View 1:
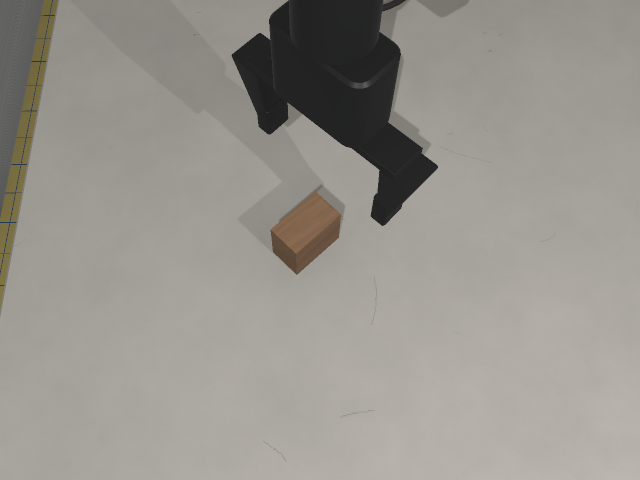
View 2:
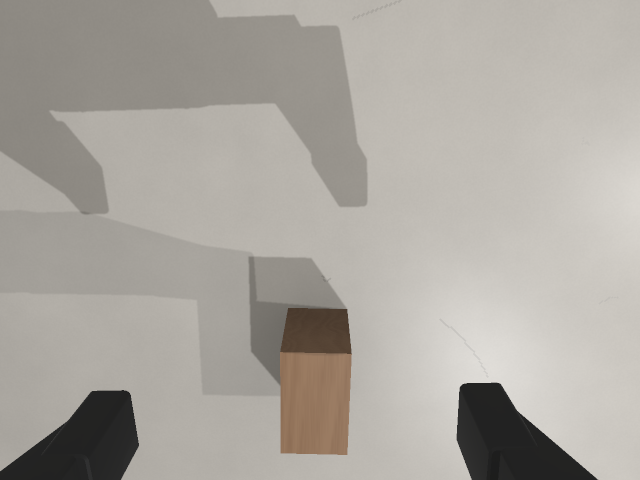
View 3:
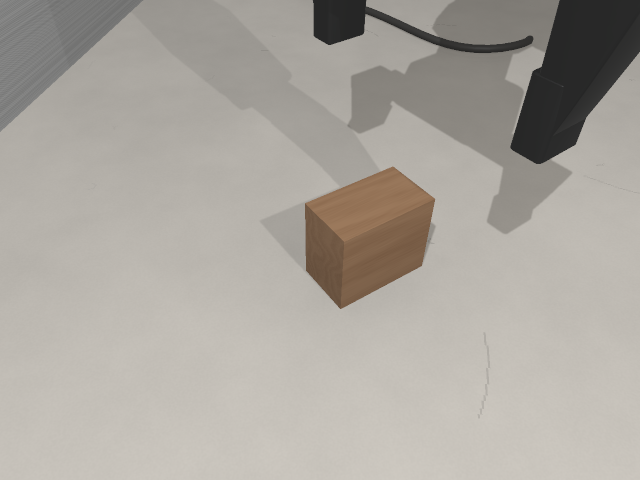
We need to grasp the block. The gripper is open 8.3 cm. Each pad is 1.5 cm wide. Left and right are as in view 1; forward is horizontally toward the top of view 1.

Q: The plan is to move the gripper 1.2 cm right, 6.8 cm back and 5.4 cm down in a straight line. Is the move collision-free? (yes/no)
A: no
